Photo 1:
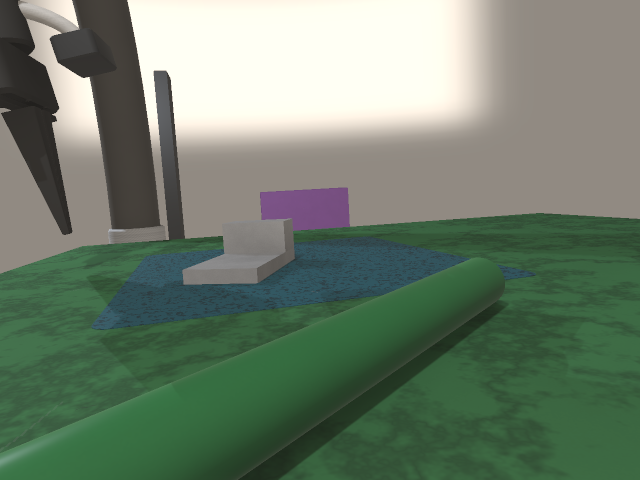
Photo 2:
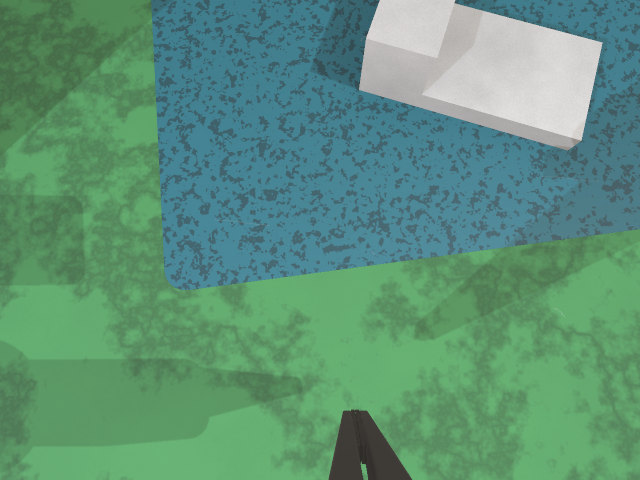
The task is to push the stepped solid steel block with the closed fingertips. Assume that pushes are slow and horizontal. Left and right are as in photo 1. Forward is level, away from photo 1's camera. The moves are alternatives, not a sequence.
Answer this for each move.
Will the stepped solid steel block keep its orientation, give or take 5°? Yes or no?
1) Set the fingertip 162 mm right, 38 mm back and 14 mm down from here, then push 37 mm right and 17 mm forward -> Yes
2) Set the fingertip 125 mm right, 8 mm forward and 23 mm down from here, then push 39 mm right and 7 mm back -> No
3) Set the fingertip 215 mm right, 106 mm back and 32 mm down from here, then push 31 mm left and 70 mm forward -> No
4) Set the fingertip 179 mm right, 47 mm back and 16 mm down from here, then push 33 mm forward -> Yes
